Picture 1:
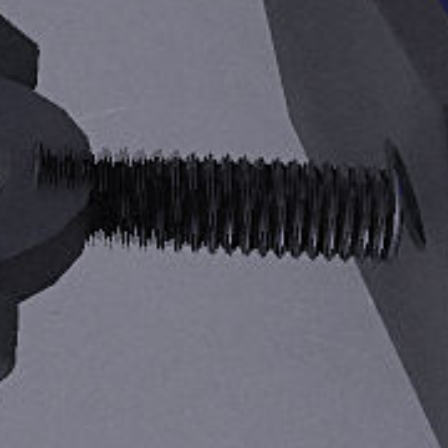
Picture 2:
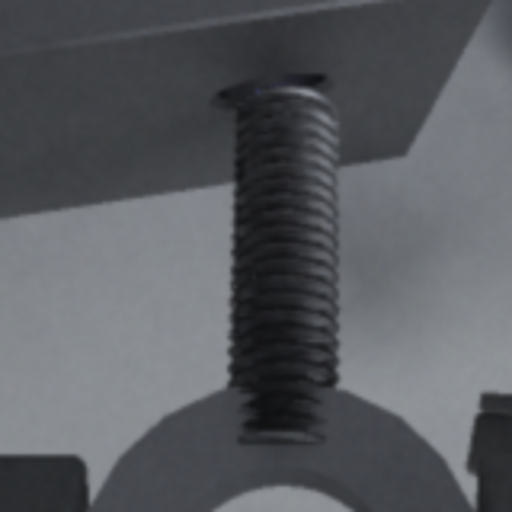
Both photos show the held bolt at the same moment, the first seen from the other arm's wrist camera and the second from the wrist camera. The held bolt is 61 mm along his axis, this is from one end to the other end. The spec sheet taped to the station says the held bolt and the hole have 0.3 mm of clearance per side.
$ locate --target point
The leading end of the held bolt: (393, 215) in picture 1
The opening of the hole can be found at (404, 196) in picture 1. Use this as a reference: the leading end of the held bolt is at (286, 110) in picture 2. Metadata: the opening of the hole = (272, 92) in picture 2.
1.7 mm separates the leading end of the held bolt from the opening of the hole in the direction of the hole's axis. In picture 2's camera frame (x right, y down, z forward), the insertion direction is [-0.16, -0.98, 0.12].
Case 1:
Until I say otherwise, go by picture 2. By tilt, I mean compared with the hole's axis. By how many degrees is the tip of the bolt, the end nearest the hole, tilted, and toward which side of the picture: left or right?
9° to the right
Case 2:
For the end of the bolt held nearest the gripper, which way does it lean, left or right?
left
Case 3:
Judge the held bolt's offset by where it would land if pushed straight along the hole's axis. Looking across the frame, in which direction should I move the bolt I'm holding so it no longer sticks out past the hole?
To the left.
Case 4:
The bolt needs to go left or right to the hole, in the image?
Left
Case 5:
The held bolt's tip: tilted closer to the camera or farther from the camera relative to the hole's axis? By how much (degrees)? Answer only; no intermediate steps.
farther, 19°
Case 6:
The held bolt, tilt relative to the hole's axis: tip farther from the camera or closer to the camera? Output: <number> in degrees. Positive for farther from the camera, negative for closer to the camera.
19
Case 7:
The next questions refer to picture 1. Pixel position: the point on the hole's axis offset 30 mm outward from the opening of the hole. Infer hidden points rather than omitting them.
(105, 287)
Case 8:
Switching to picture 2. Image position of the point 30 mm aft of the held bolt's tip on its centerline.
(283, 409)
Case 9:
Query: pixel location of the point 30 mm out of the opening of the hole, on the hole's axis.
(325, 406)
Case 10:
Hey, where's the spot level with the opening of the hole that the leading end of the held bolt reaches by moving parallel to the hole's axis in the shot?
(283, 93)
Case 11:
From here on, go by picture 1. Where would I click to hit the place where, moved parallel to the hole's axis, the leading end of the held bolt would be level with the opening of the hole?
(409, 210)
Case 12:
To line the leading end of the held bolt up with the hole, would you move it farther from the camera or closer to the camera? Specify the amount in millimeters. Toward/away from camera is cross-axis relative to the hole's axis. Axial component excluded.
0 mm
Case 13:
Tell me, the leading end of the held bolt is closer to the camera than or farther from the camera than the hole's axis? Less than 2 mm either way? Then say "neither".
neither
